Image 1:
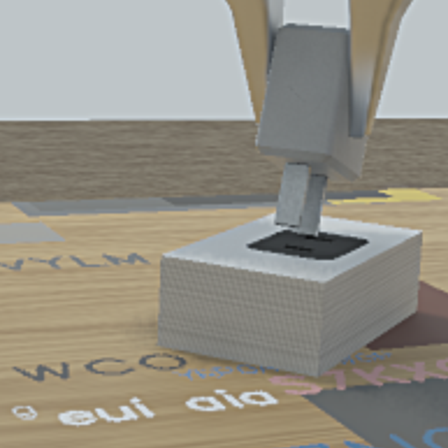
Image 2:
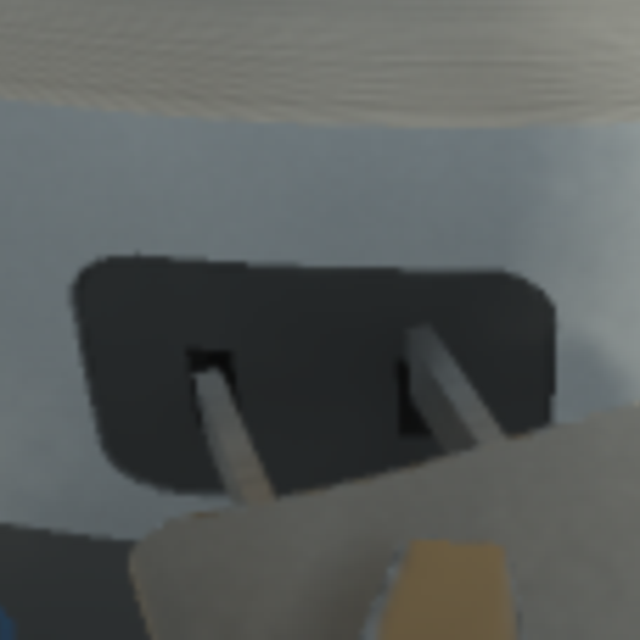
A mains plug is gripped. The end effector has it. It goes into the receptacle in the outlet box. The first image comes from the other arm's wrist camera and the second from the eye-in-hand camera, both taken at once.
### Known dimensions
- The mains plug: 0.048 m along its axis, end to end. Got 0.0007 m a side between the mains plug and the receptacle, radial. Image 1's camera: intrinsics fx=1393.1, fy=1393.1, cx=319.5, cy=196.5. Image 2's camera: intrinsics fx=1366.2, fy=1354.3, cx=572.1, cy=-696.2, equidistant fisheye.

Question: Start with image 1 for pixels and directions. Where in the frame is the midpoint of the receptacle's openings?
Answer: (309, 243)
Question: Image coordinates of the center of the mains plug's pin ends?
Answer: (295, 231)
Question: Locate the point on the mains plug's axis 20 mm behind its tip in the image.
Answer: (310, 151)
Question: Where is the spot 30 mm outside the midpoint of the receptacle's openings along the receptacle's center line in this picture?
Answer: (316, 121)
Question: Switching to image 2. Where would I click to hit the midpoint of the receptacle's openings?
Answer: (317, 395)
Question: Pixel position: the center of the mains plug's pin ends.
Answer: (316, 381)
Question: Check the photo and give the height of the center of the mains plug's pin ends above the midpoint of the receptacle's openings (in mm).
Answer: 2.5
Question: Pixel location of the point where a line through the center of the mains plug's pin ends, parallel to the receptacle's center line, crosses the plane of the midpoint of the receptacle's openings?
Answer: (318, 355)
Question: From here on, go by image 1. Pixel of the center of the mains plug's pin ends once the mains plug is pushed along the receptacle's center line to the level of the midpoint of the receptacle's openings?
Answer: (295, 241)
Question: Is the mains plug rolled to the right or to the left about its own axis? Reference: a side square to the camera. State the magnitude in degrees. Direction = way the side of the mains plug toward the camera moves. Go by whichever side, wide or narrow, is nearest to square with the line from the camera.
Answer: 21 degrees left
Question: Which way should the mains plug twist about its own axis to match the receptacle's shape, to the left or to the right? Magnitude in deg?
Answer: 2 degrees left
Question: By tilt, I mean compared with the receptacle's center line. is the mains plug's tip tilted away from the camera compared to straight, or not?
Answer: no
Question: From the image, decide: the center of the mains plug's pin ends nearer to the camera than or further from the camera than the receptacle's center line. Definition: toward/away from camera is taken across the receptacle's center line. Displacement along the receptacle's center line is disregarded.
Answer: further
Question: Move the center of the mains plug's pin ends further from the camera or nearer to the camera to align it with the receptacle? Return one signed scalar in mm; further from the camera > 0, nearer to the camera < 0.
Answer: -1.8
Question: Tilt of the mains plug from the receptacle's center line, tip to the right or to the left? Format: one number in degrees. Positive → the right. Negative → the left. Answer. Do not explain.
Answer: -7
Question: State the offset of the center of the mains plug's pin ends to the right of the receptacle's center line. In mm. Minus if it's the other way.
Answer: -3.5
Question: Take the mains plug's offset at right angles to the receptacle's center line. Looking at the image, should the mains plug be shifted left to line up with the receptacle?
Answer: No
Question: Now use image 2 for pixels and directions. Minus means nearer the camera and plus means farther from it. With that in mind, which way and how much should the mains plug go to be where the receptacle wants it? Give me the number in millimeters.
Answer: +3.9 mm
